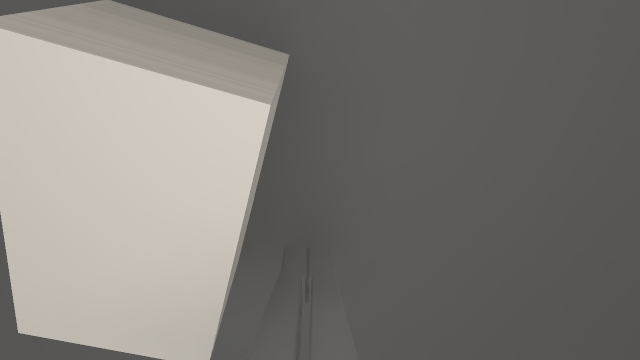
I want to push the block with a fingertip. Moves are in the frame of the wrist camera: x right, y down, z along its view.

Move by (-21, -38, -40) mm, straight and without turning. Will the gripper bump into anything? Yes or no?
Yes

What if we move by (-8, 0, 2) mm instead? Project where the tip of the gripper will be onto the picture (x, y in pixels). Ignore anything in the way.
(285, 257)

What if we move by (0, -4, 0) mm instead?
(308, 247)

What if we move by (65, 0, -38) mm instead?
(570, 291)
